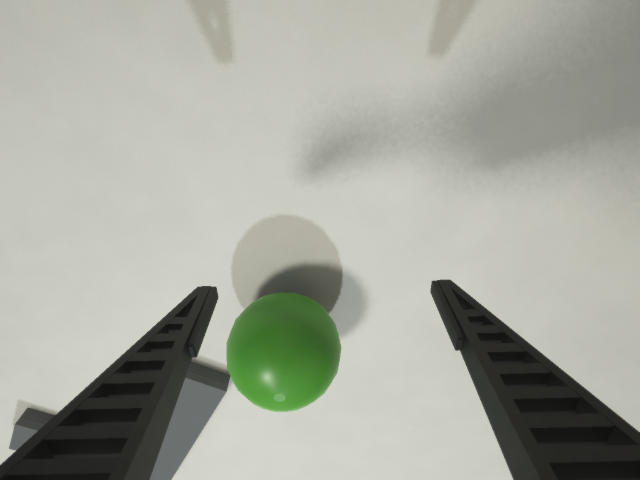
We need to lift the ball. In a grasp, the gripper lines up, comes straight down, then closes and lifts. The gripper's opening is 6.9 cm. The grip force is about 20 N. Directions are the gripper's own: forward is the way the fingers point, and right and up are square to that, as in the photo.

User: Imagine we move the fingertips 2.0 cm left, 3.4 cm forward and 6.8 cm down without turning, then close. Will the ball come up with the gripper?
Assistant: Yes.
